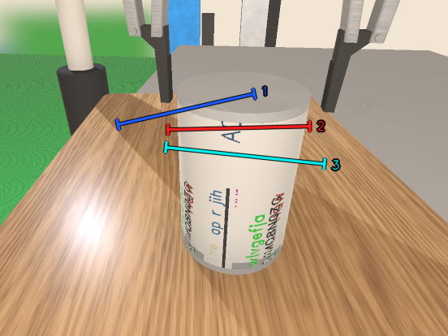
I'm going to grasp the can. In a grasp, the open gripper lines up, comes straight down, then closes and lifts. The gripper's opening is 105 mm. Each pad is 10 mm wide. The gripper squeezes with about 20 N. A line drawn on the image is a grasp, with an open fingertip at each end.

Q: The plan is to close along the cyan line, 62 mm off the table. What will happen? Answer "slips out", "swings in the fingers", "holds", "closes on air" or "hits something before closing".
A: holds
